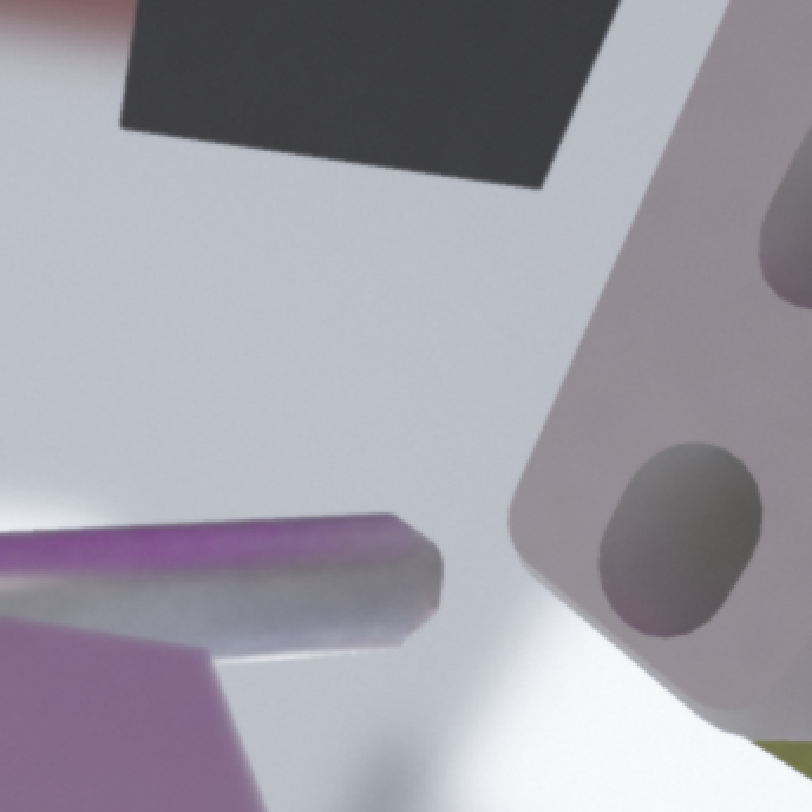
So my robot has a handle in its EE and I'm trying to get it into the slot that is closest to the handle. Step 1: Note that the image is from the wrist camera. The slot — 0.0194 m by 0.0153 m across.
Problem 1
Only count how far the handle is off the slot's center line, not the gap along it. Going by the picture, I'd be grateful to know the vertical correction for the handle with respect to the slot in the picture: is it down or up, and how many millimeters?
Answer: Up, 5 mm
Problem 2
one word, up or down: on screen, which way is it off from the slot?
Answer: down
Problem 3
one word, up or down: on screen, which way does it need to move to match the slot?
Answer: up
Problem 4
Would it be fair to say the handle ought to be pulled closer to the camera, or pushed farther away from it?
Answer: pulled
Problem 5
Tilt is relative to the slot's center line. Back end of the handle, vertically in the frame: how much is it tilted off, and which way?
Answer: 7°, down
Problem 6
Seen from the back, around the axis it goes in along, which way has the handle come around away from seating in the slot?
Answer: Counterclockwise
